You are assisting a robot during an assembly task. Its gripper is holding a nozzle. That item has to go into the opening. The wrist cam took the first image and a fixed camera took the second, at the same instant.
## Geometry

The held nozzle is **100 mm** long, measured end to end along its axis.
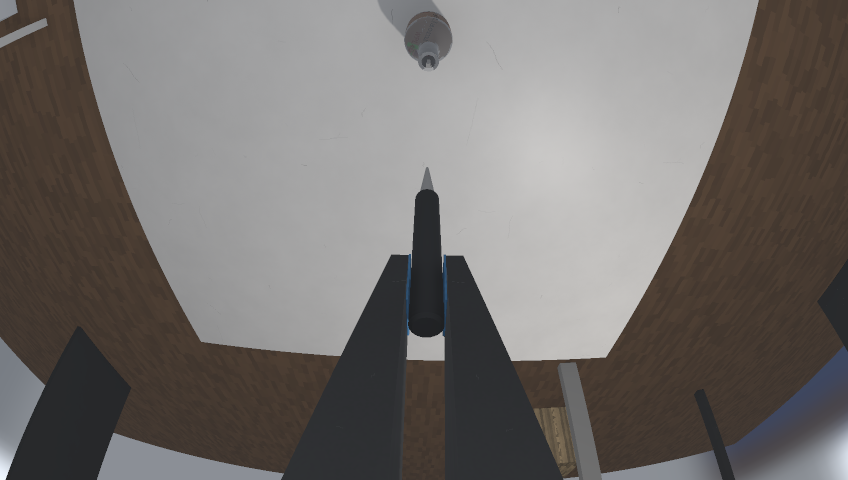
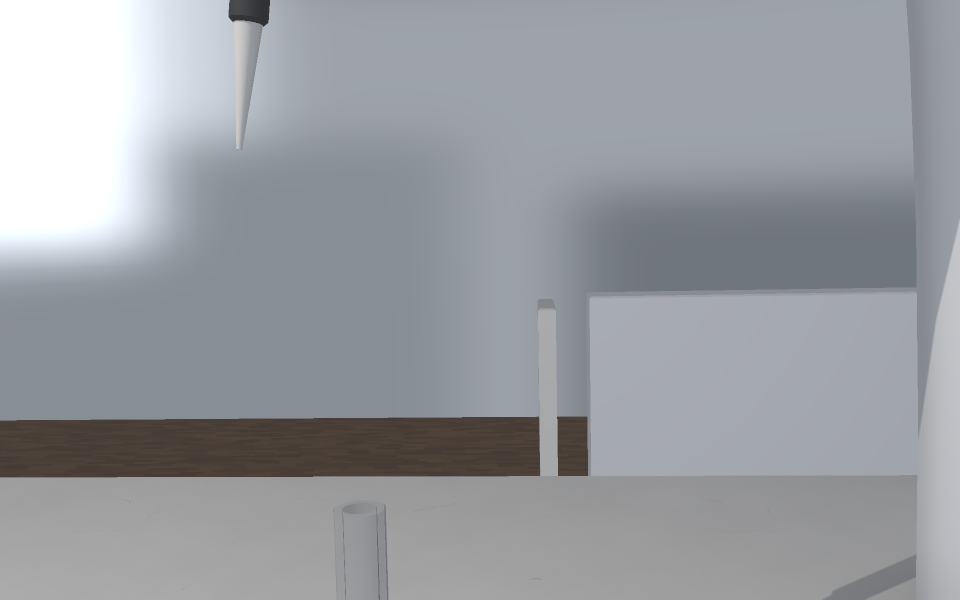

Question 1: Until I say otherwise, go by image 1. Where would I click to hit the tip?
[427, 168]
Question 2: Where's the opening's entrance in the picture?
[428, 61]
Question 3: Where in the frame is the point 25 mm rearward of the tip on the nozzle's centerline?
[427, 192]
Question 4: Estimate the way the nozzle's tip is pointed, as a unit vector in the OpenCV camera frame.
[0.01, -0.55, 0.83]
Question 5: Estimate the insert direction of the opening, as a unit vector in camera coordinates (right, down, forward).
[0.01, -0.65, 0.76]
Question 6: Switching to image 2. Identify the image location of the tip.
[239, 149]
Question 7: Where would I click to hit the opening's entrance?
[359, 508]
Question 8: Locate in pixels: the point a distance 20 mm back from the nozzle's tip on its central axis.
[245, 66]
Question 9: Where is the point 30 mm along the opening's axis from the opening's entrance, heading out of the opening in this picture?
[355, 390]
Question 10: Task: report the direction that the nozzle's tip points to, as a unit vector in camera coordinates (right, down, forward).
[-0.10, 0.99, 0.09]
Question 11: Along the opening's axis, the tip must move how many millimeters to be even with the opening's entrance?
89.8 mm
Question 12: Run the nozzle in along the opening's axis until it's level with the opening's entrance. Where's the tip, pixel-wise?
[255, 509]
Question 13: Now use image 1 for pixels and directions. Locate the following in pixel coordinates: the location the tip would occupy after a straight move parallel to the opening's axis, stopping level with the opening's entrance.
[427, 100]
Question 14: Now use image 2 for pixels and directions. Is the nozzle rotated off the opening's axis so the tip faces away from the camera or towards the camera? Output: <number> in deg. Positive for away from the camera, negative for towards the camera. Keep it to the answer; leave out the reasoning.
1.5
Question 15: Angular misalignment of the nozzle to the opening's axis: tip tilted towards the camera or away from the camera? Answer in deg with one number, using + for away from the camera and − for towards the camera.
1.5
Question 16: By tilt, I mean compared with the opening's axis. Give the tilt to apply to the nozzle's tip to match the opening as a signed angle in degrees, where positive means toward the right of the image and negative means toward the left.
+6.5°
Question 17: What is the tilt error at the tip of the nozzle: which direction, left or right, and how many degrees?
Left, 6.5°
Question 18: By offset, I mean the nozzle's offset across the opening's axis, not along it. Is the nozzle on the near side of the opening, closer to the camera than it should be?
No
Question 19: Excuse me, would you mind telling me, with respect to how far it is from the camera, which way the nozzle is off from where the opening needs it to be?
Too far from the camera
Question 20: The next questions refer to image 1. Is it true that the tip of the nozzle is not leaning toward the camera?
Yes
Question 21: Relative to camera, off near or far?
Far
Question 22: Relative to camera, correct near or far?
Near
